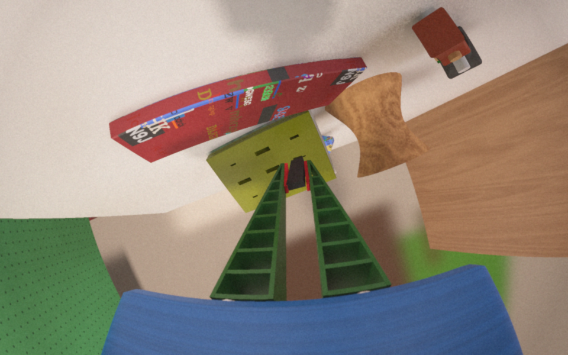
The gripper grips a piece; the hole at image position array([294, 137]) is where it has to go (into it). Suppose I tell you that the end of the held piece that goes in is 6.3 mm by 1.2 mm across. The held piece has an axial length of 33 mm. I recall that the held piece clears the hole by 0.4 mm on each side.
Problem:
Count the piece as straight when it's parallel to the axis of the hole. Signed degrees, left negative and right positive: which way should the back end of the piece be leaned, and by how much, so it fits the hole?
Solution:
+7°
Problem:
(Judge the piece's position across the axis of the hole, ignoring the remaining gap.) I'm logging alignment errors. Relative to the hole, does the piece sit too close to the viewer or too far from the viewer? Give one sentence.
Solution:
It sits too far from the viewer.
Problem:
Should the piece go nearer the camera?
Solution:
Yes
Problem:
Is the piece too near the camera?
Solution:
No
